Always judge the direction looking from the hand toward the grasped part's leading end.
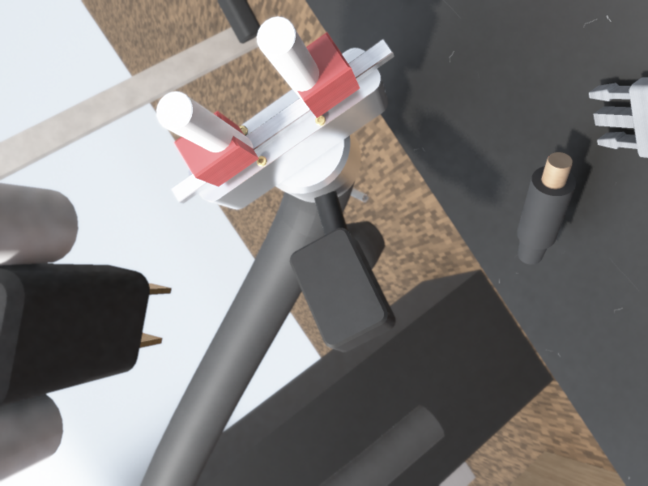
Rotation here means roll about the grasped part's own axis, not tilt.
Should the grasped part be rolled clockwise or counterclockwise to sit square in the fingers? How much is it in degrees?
Counterclockwise, 5 deg

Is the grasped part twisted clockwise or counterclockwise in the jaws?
Clockwise
